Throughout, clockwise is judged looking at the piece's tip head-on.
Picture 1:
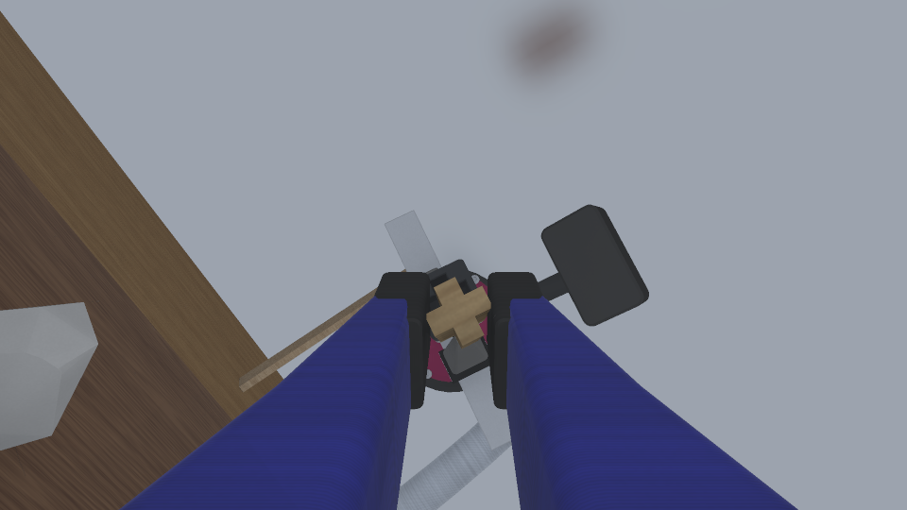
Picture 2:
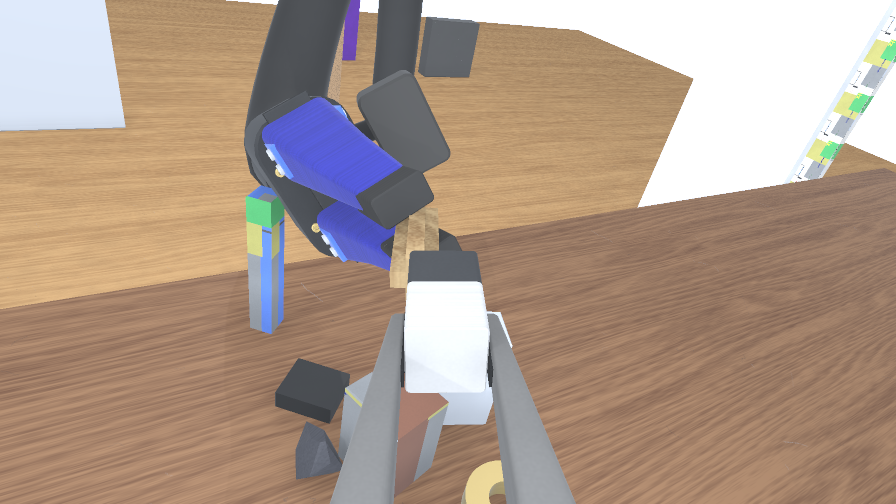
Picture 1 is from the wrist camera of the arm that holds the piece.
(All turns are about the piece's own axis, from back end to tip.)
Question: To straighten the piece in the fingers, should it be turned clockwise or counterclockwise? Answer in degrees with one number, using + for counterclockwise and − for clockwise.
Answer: 27
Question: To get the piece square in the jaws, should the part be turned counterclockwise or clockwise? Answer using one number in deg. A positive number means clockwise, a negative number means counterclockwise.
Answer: -27
